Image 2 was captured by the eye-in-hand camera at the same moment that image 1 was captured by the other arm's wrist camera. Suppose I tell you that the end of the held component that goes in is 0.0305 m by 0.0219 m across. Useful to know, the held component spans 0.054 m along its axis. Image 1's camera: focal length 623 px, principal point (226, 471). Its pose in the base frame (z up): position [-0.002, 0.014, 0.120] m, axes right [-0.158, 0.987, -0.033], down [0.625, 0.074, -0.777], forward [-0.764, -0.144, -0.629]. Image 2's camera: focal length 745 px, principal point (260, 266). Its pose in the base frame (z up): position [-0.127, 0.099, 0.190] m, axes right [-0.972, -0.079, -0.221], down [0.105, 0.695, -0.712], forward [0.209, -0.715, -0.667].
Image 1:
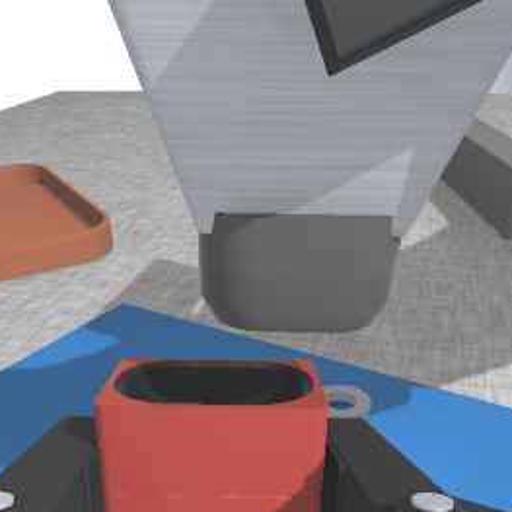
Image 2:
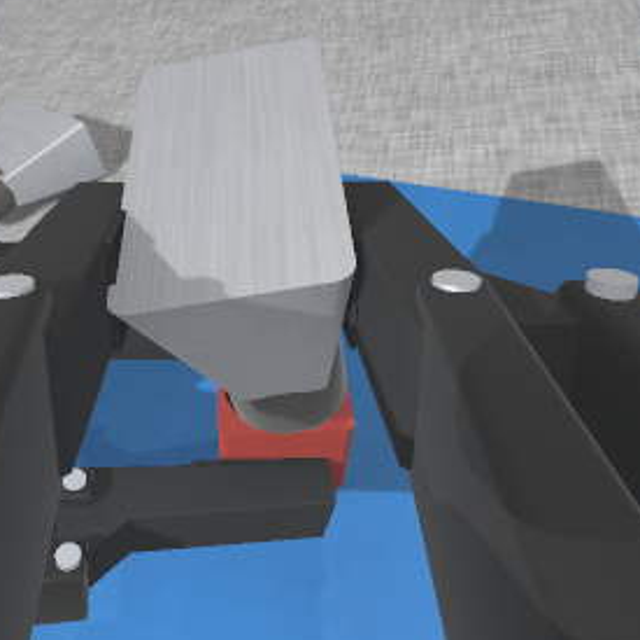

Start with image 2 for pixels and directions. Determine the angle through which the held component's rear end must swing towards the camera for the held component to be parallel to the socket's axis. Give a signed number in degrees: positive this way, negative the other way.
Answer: -2
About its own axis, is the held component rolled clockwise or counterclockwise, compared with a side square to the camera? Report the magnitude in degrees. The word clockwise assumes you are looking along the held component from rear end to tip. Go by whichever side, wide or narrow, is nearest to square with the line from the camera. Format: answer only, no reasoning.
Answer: clockwise, 9 deg
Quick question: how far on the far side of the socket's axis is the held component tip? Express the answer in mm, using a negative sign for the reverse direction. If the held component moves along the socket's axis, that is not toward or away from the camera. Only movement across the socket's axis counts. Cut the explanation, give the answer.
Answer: -13
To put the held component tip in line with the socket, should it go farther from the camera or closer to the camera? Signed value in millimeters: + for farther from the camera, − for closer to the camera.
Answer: +13
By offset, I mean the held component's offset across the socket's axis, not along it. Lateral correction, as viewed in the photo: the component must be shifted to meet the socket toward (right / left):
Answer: Left
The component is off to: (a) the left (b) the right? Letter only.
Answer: b
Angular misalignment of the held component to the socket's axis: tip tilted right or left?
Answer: right
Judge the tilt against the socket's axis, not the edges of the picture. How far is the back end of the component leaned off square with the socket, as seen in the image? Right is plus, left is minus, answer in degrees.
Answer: -12°
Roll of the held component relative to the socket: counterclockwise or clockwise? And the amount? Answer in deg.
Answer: clockwise, 1 deg
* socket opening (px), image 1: (214, 380)
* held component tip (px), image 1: (292, 307)
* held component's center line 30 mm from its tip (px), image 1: (307, 97)
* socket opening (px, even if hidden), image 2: (280, 361)
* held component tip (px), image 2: (290, 373)
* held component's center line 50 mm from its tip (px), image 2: (235, 176)
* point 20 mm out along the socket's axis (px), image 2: (284, 299)
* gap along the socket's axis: 12 mm
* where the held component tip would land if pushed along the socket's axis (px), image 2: (287, 410)
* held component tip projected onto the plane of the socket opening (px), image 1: (289, 380)
